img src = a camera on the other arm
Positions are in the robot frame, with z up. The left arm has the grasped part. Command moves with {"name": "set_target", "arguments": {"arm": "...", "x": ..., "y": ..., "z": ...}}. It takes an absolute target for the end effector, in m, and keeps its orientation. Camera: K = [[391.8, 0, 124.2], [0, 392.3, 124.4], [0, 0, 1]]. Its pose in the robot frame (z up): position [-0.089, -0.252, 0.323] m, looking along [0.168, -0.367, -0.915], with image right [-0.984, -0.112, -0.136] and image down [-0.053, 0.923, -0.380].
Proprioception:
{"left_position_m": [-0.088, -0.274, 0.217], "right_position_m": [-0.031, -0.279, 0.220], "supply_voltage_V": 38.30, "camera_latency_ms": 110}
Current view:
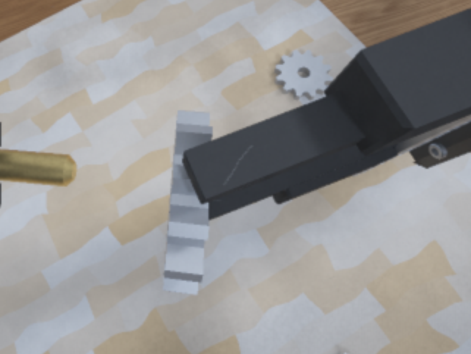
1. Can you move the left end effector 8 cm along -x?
{"name": "set_target", "arguments": {"arm": "left", "x": -0.168, "y": -0.274, "z": 0.217}}
